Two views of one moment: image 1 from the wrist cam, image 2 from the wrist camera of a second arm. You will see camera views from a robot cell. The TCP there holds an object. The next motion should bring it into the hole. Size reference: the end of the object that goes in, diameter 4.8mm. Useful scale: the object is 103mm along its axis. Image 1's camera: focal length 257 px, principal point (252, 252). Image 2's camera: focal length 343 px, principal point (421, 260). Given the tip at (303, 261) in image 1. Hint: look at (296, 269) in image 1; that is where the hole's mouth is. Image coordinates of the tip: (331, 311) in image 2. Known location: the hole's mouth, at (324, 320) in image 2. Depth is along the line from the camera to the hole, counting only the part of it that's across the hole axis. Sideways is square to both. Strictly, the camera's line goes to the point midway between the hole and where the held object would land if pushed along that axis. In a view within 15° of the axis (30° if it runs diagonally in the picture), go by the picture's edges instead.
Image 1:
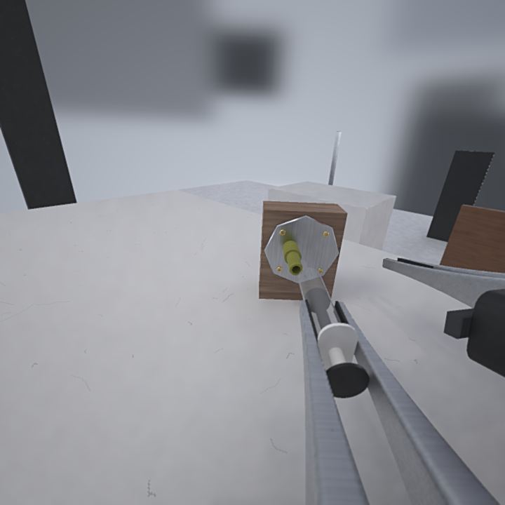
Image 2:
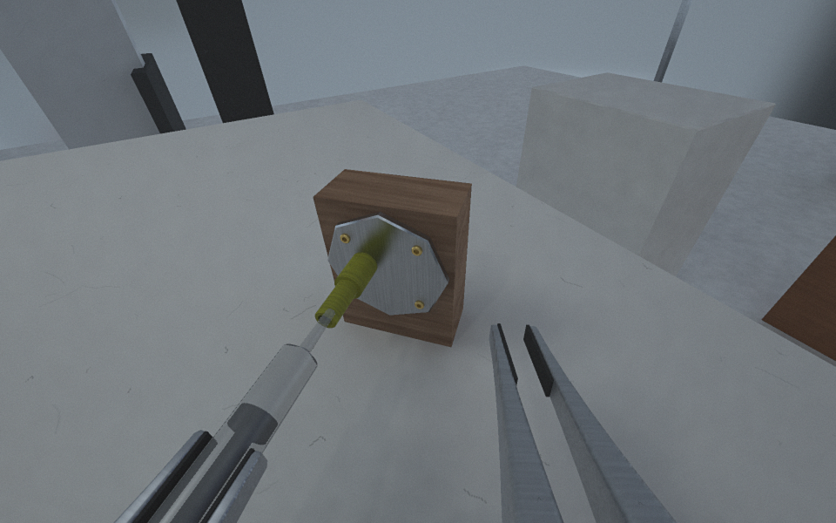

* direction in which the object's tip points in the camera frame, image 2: [0.30, -0.60, 0.74]
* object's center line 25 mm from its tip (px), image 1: (309, 278)
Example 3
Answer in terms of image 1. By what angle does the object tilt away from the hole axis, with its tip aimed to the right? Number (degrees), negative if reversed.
0
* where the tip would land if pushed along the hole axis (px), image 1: (303, 261)
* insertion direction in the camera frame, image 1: [0.02, -0.42, 0.91]
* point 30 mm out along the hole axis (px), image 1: (302, 291)
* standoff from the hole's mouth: 0.1 mm
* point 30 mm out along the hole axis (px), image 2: (284, 379)
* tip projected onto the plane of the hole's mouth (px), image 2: (331, 311)
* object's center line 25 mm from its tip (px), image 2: (297, 360)
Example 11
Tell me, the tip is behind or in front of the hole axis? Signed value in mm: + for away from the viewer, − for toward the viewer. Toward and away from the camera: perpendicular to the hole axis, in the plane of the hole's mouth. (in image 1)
-5.1
